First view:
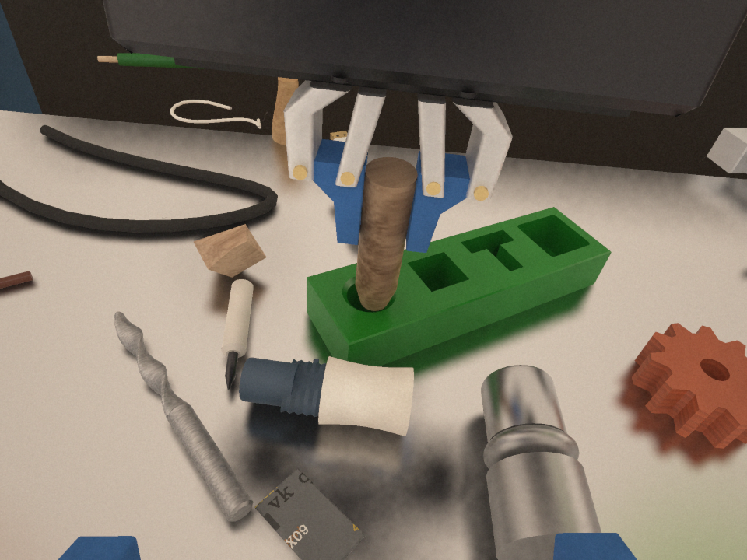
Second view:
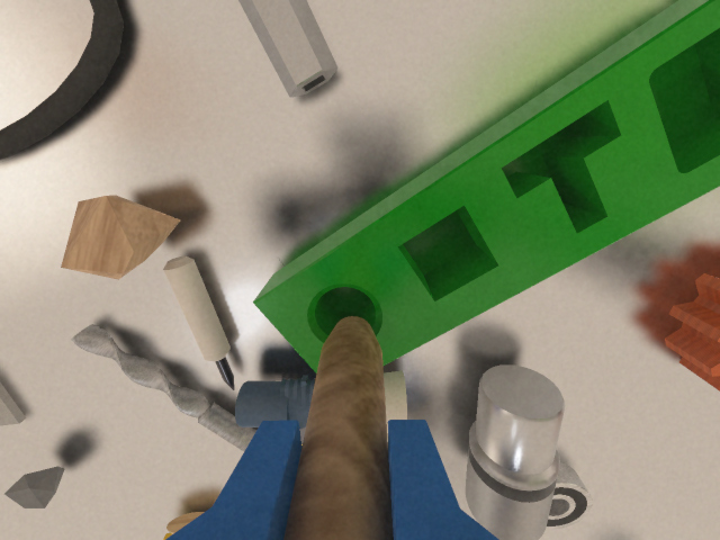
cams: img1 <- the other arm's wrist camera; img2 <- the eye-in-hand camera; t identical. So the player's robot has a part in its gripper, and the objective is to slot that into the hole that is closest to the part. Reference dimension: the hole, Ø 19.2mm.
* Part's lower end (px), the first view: x=374, y=300
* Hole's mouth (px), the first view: x=369, y=292
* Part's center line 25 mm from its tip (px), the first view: x=379, y=258
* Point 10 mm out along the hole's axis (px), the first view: x=371, y=275
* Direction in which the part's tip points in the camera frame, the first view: [-0.08, 0.67, 0.74]
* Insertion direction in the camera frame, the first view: [-0.09, 0.72, 0.68]
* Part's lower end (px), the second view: x=353, y=332
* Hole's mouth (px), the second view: x=344, y=318
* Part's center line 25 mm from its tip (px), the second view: x=348, y=398
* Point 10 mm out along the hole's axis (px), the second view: x=342, y=336
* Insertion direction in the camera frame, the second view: [0.03, -0.36, 0.93]
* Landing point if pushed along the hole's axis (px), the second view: x=353, y=331
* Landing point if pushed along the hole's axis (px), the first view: x=373, y=301
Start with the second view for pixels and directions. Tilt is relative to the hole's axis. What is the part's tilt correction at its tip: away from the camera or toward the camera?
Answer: The tip needs 4° away from the camera.
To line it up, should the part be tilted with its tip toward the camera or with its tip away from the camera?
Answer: Tilt it 4° with its tip away from the camera.
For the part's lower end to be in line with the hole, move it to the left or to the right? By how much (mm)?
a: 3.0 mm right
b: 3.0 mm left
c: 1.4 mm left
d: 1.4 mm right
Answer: b
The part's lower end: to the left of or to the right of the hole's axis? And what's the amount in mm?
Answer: Right, 3.0 mm
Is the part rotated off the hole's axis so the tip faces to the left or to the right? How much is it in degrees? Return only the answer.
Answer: Left, 1 degree
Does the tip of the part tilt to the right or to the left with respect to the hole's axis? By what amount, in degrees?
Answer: Left, 1 degree
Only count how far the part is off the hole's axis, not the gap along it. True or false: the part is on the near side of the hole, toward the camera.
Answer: False
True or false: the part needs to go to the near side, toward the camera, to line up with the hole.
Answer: True
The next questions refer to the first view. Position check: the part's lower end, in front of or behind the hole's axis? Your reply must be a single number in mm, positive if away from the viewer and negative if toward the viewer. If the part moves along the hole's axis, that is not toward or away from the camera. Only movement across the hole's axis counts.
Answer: -4.7
